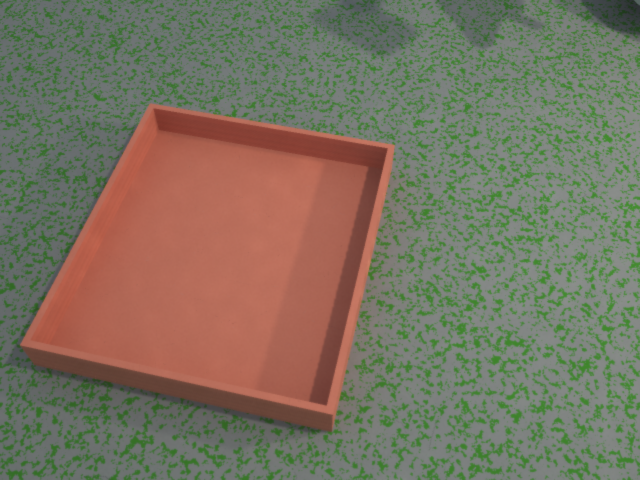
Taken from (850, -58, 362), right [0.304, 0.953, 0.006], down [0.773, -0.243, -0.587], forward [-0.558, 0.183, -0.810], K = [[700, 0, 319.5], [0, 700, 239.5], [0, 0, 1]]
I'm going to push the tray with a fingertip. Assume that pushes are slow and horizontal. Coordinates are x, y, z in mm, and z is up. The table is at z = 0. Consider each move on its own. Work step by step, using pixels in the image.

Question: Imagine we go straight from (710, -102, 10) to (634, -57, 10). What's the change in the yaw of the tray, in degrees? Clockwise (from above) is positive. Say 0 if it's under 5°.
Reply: Center of mass: (229, 251)
Path: (149, 456) to (205, 309)
Looking along the push, its line passes 1 mm left of the center of mass.
That leaves almost no lever to turn it.
Answer: 0

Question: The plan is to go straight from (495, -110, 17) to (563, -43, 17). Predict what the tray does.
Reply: Center of mass: (229, 251)
Path: (81, 151) to (201, 203)
Looking along the push, its line passes 17 mm left of the center of mass.
Pushing on the left turns it clockwise.
Answer: It slides, and turns clockwise by about 15° (seen from above).

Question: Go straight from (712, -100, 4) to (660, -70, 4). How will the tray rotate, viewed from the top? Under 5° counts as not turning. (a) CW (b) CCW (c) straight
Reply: Center of mass: (229, 251)
Path: (156, 463) to (193, 357)
The line of the push goes through the center of mass.
That leaves almost no lever to turn it.
Answer: c

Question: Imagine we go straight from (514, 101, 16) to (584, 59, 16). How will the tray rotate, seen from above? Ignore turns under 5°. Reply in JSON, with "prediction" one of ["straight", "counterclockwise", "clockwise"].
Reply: Center of mass: (229, 251)
Path: (386, 106) to (364, 193)
Looking along the push, its line passes 73 mm left of the center of mass.
Pushing on the left turns it clockwise.
Answer: {"prediction": "clockwise"}

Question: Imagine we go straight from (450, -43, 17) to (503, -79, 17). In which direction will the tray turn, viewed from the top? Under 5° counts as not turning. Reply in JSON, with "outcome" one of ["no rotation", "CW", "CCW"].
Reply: Center of mass: (229, 251)
Path: (168, 87) to (129, 149)
Looking along the push, its line passes 90 mm right of the center of mass.
Pushing on the right turns it counterclockwise.
Answer: {"outcome": "CCW"}

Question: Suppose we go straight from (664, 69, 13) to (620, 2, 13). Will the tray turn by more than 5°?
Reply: Center of mass: (229, 251)
Path: (426, 291) to (296, 261)
The line of the push goes through the center of mass.
That leaves almost no lever to turn it.
Answer: No.

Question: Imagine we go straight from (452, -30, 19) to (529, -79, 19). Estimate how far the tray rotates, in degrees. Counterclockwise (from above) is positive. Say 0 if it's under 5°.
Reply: Center of mass: (229, 251)
Path: (187, 83) to (135, 177)
Looking along the push, its line passes 75 mm right of the center of mass.
Pushing on the right turns it counterclockwise.
Answer: 20
